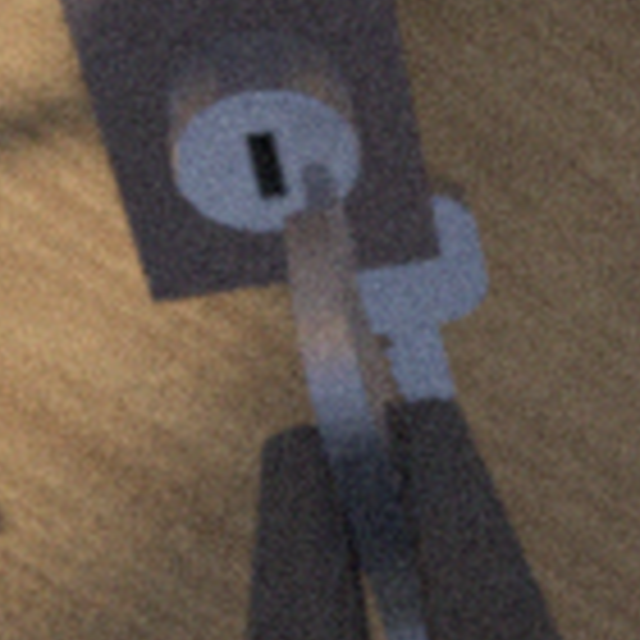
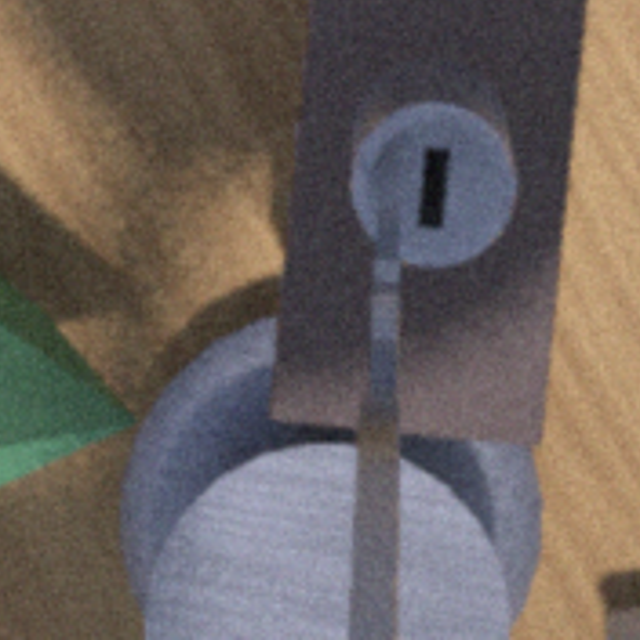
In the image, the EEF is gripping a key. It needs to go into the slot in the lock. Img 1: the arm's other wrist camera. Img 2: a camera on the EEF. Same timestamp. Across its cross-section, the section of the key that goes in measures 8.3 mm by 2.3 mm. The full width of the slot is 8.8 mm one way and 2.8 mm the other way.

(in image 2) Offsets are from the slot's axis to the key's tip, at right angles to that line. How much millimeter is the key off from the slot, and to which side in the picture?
4.9 mm to the left
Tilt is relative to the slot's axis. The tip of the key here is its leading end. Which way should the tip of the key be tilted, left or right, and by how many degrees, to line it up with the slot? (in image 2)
Left, 4 degrees
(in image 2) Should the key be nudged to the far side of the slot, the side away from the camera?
Yes
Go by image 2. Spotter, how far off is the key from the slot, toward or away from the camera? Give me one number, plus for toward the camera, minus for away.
+0.8 mm
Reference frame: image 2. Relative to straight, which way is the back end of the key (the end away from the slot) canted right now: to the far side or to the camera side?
Far side
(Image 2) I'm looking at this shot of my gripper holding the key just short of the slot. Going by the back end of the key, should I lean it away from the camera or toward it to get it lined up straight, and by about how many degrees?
Toward the camera, 21°
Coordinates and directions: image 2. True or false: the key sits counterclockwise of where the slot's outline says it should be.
True.
